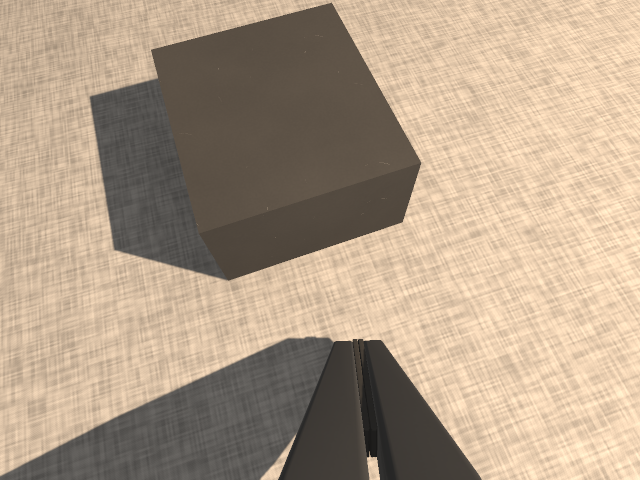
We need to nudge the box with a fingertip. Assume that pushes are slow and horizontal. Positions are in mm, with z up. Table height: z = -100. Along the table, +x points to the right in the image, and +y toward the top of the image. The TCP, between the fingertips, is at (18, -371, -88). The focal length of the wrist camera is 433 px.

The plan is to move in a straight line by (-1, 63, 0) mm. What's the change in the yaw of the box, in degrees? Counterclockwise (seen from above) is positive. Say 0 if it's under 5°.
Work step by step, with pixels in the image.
The push goes from (357, 350) to (350, 195).
In the image, it goes mostly up.
The center of mass is at (281, 139). Projected to the push's height, it's at (283, 152).
The push's line passes right of the center of mass.
Pushing up, right of the center of mass, turns it counterclockwise.
Answer: 9

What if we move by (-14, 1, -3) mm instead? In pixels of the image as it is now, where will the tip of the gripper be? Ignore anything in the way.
(318, 350)

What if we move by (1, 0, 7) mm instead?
(361, 346)

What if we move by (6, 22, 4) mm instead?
(374, 286)

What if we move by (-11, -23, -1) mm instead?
(327, 420)

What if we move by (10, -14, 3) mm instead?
(391, 392)

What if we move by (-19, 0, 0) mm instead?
(303, 350)
